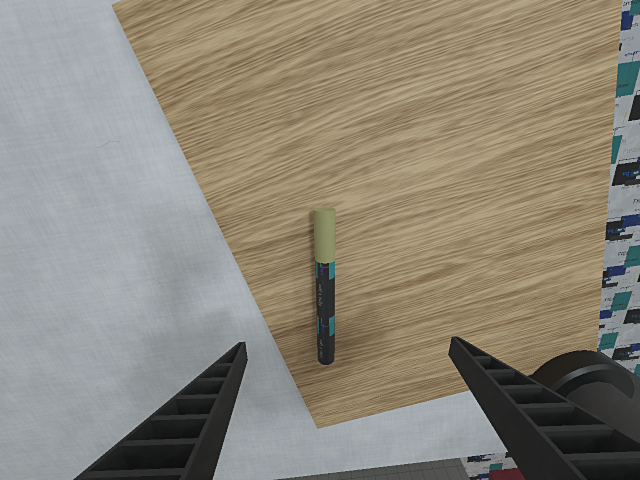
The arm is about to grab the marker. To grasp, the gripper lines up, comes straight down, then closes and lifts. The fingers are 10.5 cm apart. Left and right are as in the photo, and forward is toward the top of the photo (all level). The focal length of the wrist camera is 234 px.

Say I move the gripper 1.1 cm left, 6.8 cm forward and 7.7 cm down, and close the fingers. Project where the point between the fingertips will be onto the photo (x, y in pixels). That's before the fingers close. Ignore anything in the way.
(322, 194)

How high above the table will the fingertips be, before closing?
0.7 cm

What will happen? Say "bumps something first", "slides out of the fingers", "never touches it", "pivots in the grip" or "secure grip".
never touches it
